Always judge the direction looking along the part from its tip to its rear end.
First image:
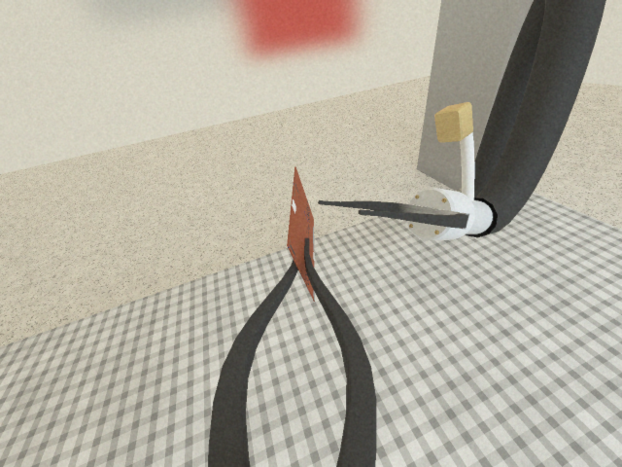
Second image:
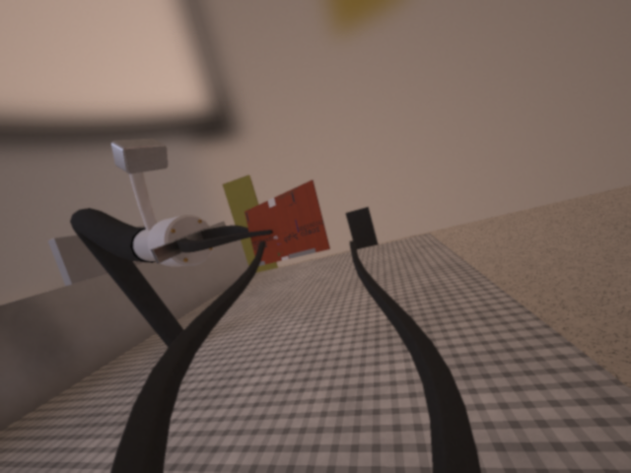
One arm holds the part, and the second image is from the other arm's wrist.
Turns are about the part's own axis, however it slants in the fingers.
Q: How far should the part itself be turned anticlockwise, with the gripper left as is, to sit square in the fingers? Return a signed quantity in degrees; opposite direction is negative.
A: 15

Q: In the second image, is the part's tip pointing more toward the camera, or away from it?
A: toward

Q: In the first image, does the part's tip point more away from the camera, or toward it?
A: away
